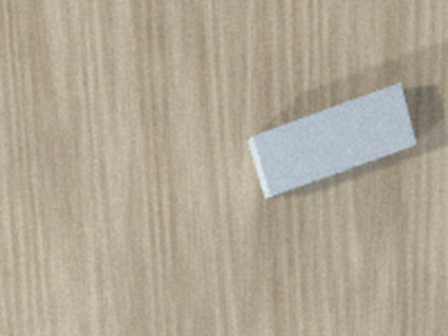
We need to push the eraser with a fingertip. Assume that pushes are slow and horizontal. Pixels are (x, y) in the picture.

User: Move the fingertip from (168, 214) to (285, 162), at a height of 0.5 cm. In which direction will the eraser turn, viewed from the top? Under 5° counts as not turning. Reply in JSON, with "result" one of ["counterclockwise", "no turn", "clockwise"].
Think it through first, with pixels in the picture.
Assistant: In the picture, it goes mostly right.
The center of mass is at (330, 142).
The push's line passes through the center of mass.
Pushing right, through the center of mass, slides it with almost no turn.
Answer: {"result": "no turn"}
